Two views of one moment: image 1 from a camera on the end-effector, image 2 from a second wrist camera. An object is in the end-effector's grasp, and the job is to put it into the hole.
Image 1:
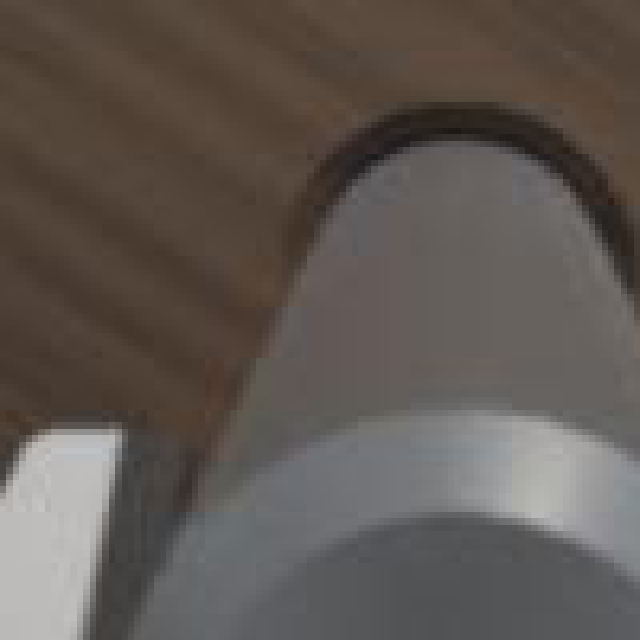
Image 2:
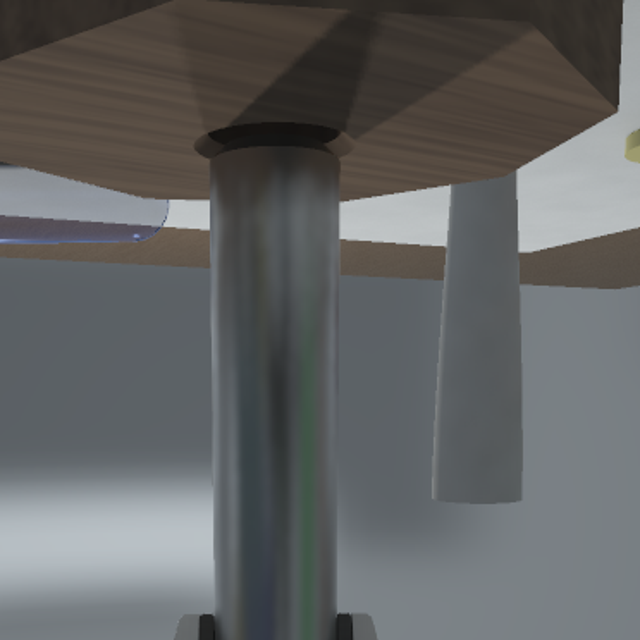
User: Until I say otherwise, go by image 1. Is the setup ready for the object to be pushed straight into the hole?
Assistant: Yes. It's lined up and straight, so guide it straight in.
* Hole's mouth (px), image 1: (458, 284)
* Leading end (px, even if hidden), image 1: (458, 287)
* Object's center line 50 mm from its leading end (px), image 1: (457, 488)
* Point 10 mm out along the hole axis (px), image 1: (456, 312)
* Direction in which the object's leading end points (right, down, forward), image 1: [-0.02, 0.08, 1.00]
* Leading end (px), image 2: (274, 148)
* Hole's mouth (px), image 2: (274, 147)
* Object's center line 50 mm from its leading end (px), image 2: (275, 546)
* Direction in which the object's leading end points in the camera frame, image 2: [0.00, -0.99, -0.14]
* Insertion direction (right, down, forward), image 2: [-0.01, -0.99, -0.13]
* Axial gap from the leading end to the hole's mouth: 0 mm
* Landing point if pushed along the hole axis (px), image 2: (274, 146)
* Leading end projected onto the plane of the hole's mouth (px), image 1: (458, 286)
